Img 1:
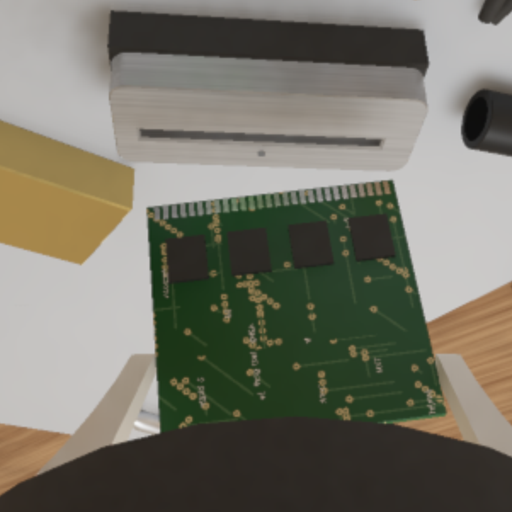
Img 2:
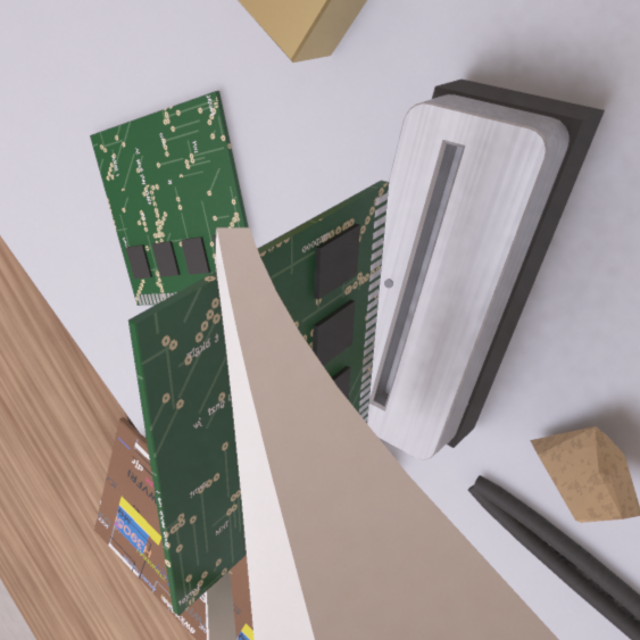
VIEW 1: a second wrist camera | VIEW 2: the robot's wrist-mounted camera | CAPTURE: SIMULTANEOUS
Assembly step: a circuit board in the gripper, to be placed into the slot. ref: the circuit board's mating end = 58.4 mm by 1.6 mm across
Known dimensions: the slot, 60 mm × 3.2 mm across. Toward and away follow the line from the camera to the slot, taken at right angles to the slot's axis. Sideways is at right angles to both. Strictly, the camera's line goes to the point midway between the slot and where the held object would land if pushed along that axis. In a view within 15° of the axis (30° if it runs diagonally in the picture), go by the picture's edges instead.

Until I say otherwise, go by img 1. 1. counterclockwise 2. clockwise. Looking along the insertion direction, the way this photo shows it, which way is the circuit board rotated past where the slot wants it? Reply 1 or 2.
1

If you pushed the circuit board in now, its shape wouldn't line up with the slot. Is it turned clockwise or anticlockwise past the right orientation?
It's turned anticlockwise past it.

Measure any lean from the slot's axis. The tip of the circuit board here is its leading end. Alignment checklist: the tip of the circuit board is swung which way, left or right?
left

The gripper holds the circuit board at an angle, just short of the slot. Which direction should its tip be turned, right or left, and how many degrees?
Right, 5 degrees

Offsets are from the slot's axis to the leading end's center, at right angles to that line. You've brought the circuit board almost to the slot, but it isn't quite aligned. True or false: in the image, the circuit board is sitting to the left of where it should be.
False

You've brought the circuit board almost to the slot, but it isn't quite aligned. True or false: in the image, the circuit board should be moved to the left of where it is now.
True

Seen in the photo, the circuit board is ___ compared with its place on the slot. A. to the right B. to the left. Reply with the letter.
A

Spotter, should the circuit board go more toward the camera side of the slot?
No
